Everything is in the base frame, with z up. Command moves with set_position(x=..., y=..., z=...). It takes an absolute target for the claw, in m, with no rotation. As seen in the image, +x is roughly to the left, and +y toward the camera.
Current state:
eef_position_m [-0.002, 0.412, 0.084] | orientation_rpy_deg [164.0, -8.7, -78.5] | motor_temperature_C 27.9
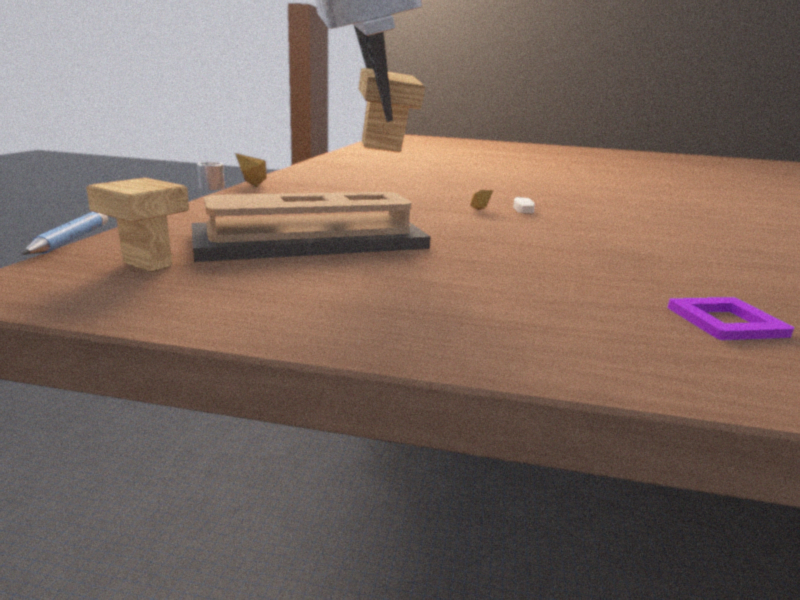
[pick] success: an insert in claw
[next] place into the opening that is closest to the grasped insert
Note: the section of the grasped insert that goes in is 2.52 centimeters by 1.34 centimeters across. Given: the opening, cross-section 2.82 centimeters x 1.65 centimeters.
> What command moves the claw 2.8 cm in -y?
set_position(x=-0.002, y=0.384, z=0.084)
